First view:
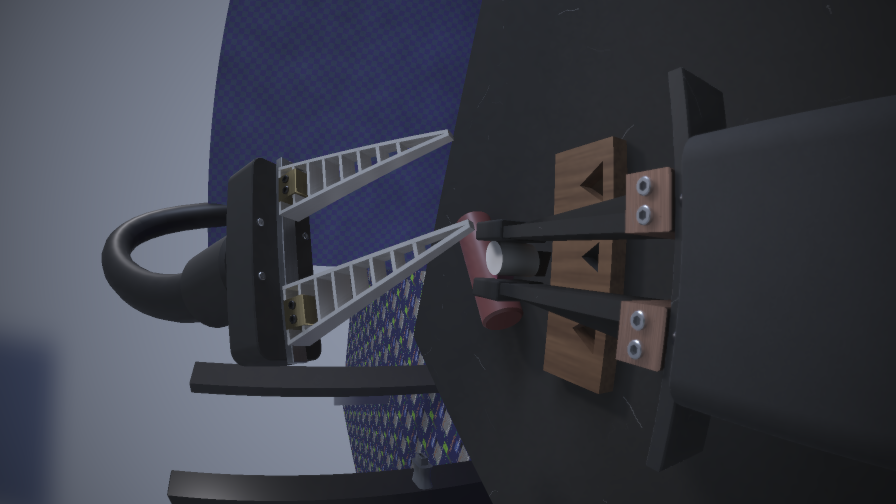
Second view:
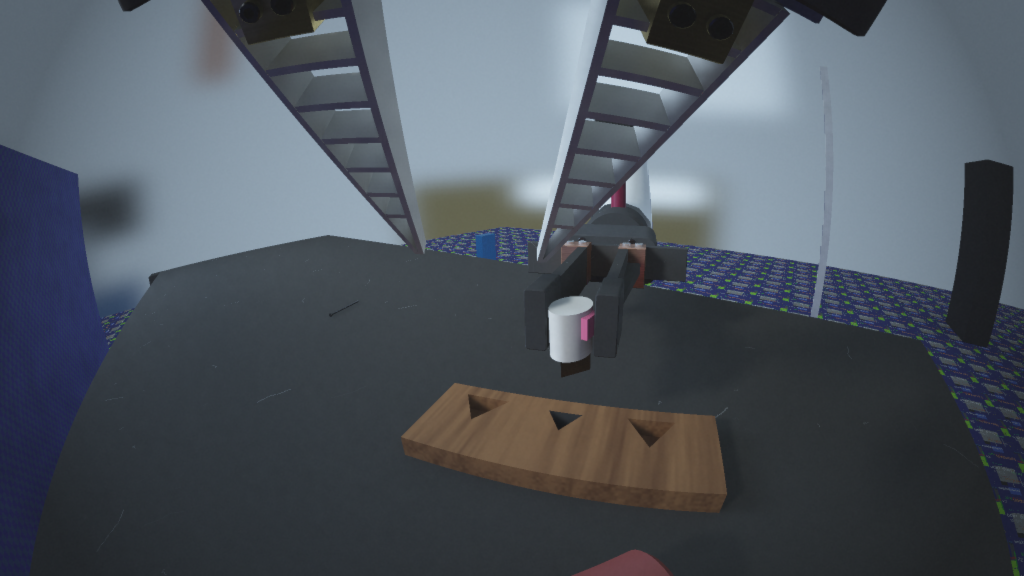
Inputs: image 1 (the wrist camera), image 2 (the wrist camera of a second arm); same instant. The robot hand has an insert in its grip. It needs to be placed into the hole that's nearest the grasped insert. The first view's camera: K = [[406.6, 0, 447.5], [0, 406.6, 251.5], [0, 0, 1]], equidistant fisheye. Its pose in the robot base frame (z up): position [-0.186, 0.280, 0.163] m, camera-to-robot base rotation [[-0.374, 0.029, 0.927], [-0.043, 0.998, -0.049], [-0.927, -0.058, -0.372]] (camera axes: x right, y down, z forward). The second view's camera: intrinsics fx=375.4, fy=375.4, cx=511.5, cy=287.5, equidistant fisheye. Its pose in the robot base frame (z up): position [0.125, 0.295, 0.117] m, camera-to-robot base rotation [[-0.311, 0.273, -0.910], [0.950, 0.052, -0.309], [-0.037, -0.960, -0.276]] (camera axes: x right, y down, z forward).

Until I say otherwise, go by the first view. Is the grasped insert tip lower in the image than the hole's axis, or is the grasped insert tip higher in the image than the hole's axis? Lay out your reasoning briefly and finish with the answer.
Tip at (545, 261), hole at (592, 257)
Gap along the axis ≈ 29.3 mm
Pushed straight in, it lands at (587, 263)
Its miss has a component of 7.3 px down in the image
Scale that way ≈ 1.82 px/mm
Offset = 7.3 / 1.82 = 4.0 mm
Answer: lower

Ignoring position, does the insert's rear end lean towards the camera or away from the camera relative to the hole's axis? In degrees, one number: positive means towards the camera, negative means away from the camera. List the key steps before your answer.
If it were straight, the insert would be seen about 54° from end-on
It's seen about 59° from end-on
Its rear end leans 59 - 54 = 5° away from the camera, so its tip points towards the camera
Answer: -5

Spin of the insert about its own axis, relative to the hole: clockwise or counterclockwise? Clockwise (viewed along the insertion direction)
clockwise

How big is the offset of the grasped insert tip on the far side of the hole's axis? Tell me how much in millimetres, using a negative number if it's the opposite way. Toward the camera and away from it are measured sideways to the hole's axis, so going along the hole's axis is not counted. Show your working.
The first view: tip at (545, 261), hole at (592, 257)
The second view: tip at (571, 369), hole at (563, 418)
Let g be the gap along the axis, d the offset away from the first view's camera, and s the offset downward in the first view
s ≈ 4.0 mm
In the first view it looks 24.5 mm out along the axis: 0.74 g + 0.67 d - 0.01 s = 24.5
In the second view it looks 20.8 mm out along the axis: 0.81 g - 0.57 d - 0.14 s = 20.8
Solving: g = 29.3 mm, d = 4.2 mm
Answer: +4.2
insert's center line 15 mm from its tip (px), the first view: (519, 259)
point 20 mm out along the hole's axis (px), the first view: (564, 255)
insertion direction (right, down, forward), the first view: [0.93, 0.06, 0.37]
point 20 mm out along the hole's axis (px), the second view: (564, 382)
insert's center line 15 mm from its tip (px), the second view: (571, 338)
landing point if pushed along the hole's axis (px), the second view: (569, 424)
